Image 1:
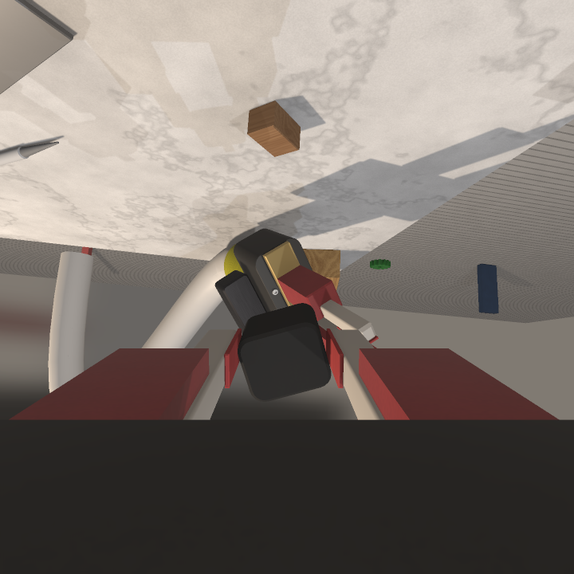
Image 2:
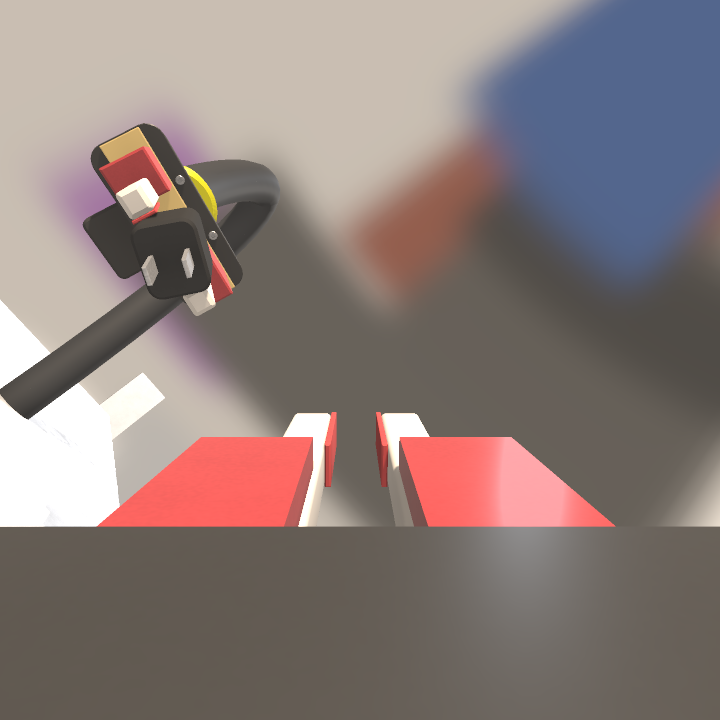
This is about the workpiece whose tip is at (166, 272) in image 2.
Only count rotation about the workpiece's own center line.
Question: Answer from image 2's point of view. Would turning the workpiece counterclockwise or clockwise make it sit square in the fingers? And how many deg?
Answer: 16.1° counterclockwise
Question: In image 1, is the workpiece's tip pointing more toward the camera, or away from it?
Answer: away
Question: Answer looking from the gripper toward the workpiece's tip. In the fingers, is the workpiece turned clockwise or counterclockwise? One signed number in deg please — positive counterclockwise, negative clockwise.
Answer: 16.1
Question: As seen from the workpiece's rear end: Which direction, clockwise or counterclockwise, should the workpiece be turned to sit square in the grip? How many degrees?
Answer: 16.1° clockwise
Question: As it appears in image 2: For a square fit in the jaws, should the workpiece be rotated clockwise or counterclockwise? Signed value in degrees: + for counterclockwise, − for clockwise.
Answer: 16.1
